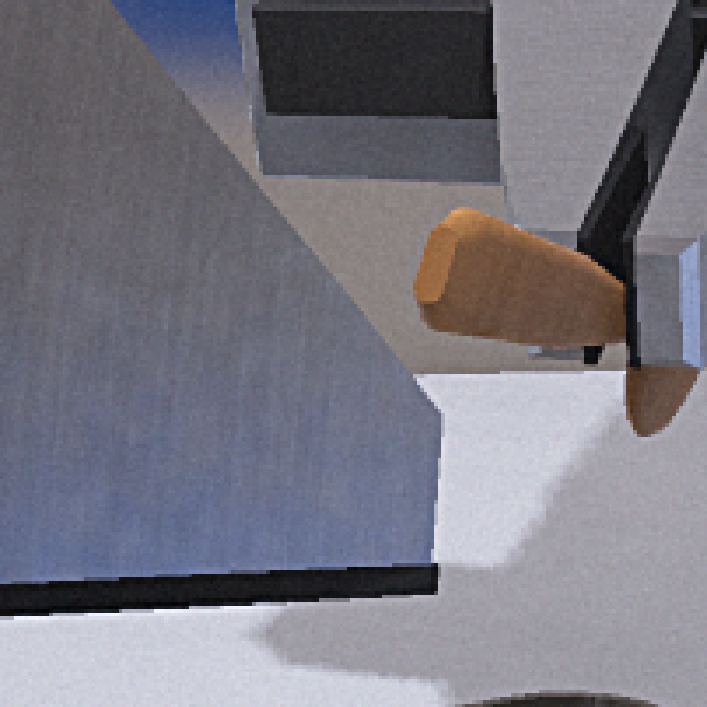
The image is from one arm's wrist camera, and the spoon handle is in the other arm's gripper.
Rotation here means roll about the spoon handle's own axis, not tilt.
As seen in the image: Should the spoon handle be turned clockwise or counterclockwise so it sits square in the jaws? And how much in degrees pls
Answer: counterclockwise, 13°
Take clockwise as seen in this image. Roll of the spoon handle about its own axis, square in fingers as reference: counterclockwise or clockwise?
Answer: clockwise
